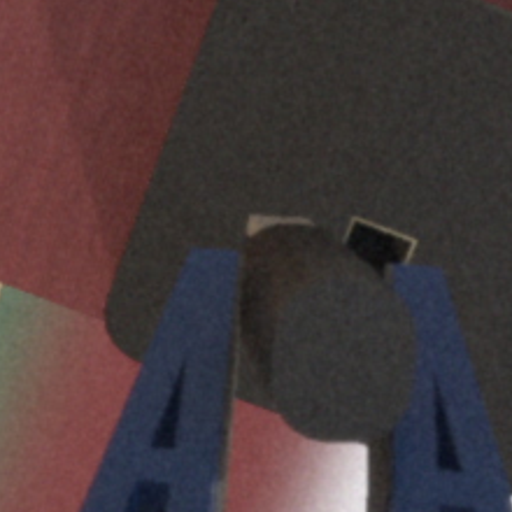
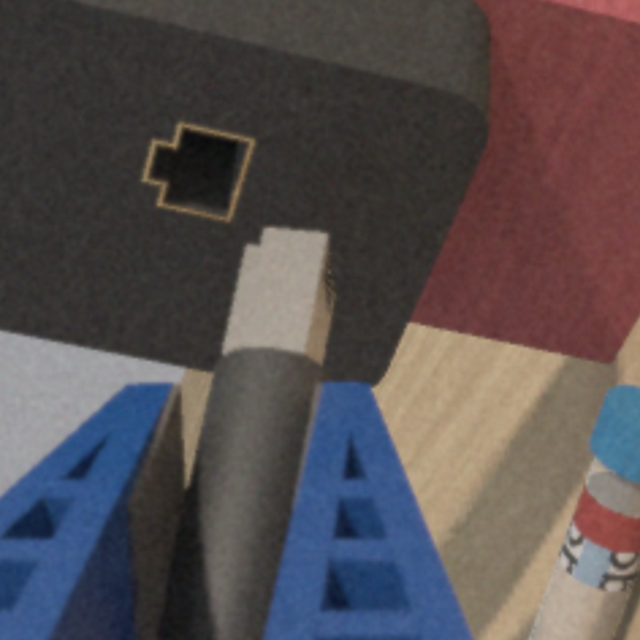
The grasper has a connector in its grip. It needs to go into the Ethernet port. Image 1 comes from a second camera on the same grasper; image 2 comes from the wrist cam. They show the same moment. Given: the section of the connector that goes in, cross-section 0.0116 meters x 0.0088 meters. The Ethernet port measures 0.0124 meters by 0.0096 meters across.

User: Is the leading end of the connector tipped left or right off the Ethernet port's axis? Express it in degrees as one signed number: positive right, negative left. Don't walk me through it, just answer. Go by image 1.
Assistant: -6
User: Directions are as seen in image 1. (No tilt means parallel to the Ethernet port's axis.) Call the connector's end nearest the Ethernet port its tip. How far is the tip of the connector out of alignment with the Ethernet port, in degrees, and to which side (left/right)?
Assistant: 6 degrees, left
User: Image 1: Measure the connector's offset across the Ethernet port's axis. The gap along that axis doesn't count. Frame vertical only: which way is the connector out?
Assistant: Toward the top
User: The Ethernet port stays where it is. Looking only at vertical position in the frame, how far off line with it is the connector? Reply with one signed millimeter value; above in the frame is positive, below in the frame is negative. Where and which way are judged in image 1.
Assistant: +3.8 mm
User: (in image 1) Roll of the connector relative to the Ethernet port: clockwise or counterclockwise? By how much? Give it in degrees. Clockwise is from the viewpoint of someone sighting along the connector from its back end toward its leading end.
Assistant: 17° counterclockwise
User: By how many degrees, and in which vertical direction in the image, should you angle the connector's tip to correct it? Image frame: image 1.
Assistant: 6° up
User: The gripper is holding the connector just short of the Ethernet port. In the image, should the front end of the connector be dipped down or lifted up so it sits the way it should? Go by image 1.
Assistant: up
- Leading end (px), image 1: [274, 268]
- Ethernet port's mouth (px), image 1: [364, 278]
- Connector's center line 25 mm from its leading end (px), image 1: [302, 306]
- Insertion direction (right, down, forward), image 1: [0.01, -0.31, 0.95]
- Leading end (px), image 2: [300, 261]
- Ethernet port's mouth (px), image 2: [205, 173]
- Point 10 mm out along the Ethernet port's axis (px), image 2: [194, 241]
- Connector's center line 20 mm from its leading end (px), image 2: [267, 424]
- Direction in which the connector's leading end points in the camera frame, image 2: [0.12, -0.82, 0.56]
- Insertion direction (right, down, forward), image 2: [0.02, -0.75, 0.66]
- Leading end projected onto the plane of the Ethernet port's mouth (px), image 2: [307, 194]
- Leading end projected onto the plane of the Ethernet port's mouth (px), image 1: [274, 246]
